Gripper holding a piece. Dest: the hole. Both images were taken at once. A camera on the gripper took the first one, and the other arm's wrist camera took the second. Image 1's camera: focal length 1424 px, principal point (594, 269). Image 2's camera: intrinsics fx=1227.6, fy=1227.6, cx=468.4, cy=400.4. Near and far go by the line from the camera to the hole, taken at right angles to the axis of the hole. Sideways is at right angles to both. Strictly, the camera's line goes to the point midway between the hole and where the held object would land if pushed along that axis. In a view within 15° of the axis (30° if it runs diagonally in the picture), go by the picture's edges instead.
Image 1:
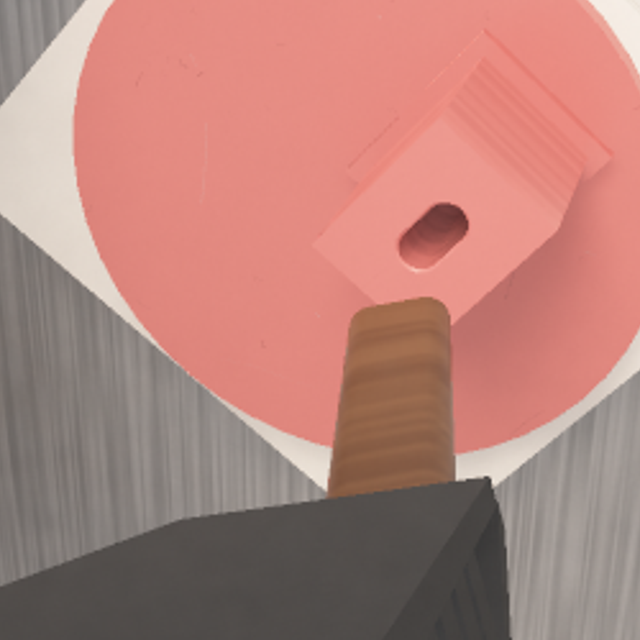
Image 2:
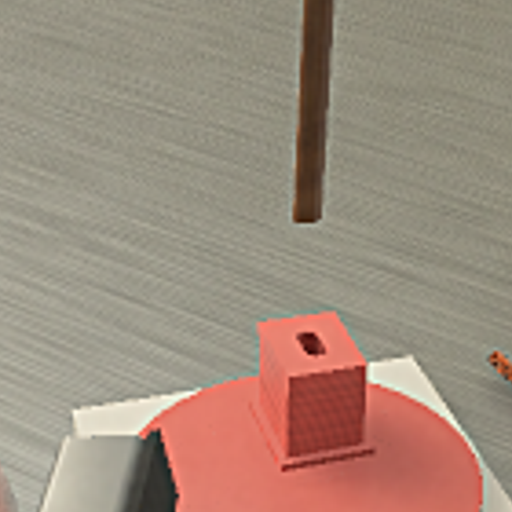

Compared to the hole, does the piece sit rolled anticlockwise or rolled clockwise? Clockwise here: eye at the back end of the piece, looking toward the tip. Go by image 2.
Clockwise
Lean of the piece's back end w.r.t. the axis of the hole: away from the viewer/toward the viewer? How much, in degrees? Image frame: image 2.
16° away
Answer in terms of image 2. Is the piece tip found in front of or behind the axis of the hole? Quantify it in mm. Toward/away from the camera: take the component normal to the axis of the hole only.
5.4 mm behind
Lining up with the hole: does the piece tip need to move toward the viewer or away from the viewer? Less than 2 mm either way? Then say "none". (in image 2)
Toward
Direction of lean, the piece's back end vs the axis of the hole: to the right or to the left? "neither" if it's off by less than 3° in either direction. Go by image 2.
neither
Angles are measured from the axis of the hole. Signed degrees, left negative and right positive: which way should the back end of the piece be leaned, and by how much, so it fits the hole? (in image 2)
-2°
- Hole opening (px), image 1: (432, 237)
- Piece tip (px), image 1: (399, 324)
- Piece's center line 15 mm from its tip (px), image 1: (396, 397)
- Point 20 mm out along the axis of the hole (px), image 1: (379, 326)
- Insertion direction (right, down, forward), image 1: [0.15, -0.44, 0.89]
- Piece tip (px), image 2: (307, 219)
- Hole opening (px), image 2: (312, 343)
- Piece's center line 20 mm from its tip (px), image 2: (312, 119)
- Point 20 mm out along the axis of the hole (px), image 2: (314, 259)
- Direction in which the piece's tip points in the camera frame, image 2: [-0.10, 0.94, 0.33]
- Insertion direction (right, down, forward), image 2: [-0.10, 0.81, 0.57]
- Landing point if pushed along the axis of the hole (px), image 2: (304, 329)
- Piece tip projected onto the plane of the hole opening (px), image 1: (467, 206)
